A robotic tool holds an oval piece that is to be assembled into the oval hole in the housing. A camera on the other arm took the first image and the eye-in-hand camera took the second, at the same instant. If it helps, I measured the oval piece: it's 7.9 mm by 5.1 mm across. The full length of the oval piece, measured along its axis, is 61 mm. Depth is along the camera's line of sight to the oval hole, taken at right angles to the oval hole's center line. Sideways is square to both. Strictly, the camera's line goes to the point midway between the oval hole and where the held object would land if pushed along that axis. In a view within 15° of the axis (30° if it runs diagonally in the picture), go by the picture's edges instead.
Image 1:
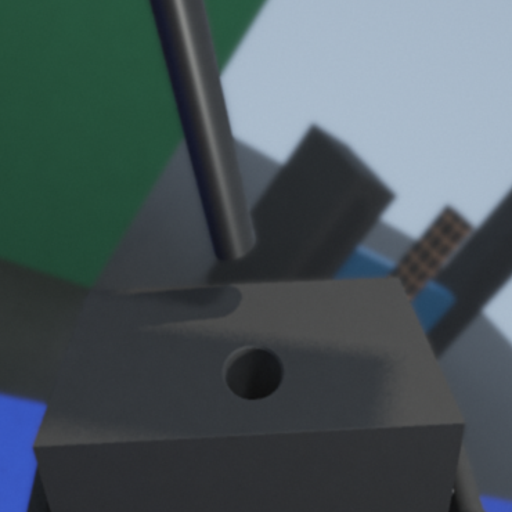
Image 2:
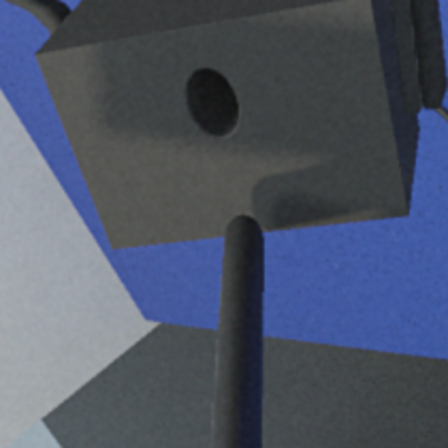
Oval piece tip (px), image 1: (235, 246)
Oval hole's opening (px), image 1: (253, 370)
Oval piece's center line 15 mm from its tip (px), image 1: (206, 125)
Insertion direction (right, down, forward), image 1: [0.01, 0.85, 0.53]
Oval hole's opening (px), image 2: (212, 104)
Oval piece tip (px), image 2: (244, 241)
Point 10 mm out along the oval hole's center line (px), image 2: (193, 143)
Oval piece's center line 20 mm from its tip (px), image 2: (240, 344)
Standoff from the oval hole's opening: 7 mm
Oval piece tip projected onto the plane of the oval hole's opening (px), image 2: (255, 210)
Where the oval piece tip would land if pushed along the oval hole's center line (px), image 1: (237, 297)

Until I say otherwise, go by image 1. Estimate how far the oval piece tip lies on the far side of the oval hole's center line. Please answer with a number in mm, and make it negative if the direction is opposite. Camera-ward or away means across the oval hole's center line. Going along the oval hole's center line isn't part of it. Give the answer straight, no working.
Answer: 15

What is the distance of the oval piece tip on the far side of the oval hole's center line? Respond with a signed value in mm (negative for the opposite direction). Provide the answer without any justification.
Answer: 15

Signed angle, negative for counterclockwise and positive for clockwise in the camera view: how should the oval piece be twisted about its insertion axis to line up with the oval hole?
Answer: -13°

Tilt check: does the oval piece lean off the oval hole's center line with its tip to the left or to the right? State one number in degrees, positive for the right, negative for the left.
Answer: 10

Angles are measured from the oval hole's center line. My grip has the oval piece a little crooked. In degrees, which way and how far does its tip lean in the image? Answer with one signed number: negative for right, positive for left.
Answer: -10°

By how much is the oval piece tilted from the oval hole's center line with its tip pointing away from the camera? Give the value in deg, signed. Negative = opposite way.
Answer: -3

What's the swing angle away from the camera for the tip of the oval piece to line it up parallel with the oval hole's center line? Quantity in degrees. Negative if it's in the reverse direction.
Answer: 3
